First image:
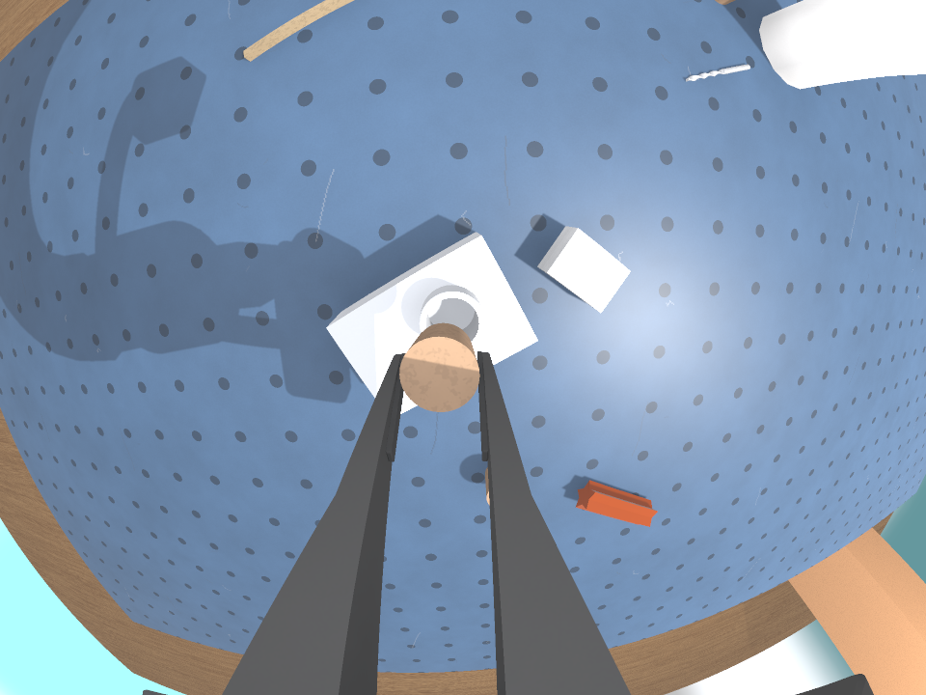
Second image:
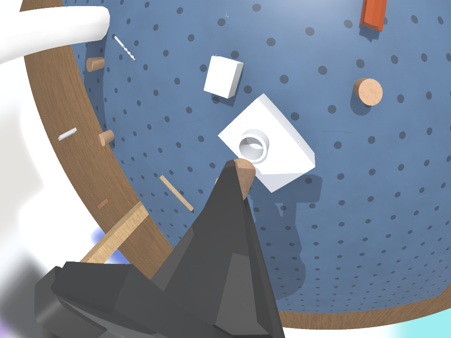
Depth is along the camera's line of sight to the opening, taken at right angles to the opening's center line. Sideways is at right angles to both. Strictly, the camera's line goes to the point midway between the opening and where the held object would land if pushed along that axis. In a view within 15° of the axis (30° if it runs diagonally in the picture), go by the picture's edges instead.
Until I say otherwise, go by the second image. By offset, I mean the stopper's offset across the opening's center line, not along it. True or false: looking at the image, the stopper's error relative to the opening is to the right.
True
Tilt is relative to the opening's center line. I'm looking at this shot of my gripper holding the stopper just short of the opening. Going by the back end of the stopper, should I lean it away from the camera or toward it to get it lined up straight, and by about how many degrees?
Toward the camera, 5°
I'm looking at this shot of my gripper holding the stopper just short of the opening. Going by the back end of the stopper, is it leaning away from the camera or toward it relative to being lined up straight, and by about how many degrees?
Away from the camera, 5°
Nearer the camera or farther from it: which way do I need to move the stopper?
Nearer the camera.
